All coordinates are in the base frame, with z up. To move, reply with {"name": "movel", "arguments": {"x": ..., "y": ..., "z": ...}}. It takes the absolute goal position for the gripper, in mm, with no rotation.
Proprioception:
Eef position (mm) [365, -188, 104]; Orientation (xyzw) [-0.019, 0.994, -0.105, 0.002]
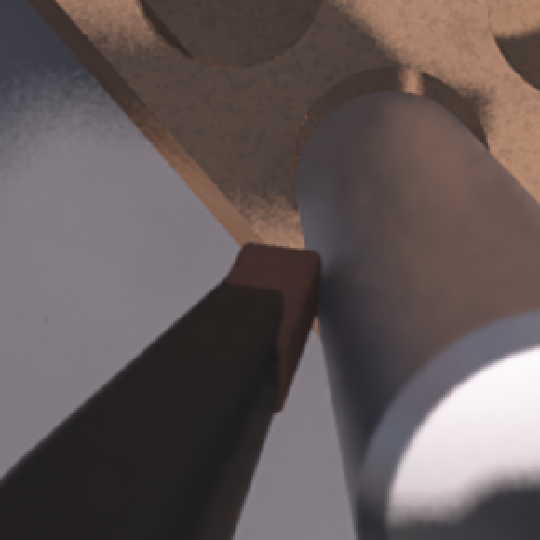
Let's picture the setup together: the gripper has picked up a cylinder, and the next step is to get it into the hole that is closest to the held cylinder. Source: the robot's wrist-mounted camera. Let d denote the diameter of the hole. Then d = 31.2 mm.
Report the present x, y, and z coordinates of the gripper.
[365, -188, 104]
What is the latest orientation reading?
[-0.019, 0.994, -0.105, 0.002]
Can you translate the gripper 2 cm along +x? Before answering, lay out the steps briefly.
Now at [365, -188, 104]
Move by [20, 0, 0]
x: 365 + 20 = 385
y: -188 + 0 = -188
z: 104 + 0 = 104
=> {"name": "movel", "arguments": {"x": 385, "y": -188, "z": 104}}
